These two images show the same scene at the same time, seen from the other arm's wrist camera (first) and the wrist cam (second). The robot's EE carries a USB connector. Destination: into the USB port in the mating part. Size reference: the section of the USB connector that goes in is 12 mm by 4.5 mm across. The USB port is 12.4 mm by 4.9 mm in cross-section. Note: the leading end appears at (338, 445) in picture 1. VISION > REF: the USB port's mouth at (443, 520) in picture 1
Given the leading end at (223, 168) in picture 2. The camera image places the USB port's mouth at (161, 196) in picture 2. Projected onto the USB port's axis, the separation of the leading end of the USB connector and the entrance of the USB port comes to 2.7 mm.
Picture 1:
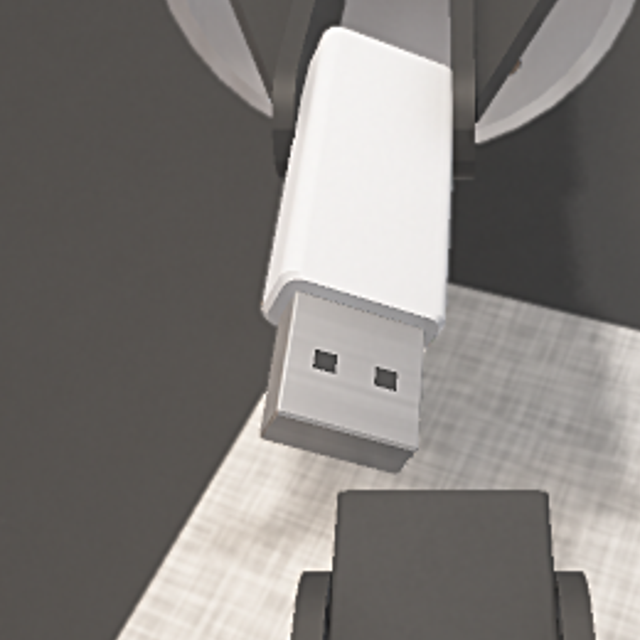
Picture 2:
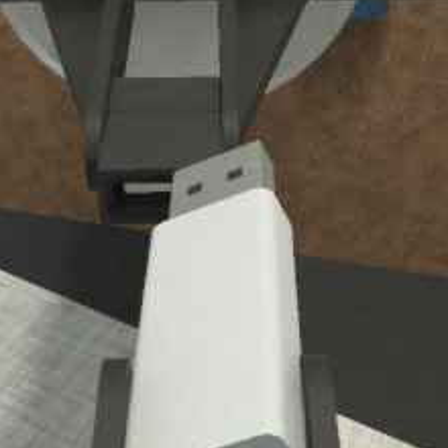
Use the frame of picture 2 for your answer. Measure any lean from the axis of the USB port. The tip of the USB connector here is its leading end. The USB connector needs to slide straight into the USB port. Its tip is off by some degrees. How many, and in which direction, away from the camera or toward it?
2 degrees, away from the camera.

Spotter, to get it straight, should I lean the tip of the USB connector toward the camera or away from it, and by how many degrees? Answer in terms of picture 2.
Toward the camera, 2°

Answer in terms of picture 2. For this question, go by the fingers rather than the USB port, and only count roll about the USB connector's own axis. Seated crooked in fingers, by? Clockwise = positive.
-25°

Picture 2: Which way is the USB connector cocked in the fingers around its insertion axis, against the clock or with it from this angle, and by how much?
Against the clock, 25°

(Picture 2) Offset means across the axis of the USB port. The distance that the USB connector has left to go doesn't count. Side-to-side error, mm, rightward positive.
8.0 mm

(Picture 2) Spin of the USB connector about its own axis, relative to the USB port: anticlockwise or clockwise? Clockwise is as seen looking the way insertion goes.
anticlockwise

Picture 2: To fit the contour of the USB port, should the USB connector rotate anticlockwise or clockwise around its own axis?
clockwise

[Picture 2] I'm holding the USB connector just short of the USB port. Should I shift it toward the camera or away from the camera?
I should shift it away from the camera.

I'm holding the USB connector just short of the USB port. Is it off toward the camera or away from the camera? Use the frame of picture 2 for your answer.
It's off toward the camera.

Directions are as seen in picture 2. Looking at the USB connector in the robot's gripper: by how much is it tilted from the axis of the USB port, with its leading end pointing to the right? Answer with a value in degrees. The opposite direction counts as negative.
2

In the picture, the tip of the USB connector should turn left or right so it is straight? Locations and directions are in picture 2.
left

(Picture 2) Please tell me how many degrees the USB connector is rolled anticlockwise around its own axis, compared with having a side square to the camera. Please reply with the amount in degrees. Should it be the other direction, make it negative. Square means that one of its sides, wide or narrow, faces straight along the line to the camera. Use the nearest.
26

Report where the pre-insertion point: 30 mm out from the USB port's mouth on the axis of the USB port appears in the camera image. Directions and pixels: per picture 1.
(443, 249)

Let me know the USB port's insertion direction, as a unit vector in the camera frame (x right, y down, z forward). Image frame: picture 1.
[0.00, 0.67, -0.75]

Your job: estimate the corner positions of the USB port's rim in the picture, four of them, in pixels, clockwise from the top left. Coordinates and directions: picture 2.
(112, 182), (207, 181), (208, 210), (115, 212)

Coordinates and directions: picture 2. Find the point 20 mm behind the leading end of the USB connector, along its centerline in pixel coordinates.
(220, 276)

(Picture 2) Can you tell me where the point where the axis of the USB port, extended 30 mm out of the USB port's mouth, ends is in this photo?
(149, 381)

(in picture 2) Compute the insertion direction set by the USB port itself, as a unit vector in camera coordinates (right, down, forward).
[-0.02, -0.47, 0.88]

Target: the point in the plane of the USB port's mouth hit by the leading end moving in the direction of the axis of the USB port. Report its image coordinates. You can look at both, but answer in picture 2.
(223, 155)

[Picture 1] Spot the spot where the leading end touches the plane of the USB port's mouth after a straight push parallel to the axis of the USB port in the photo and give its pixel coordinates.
(336, 476)
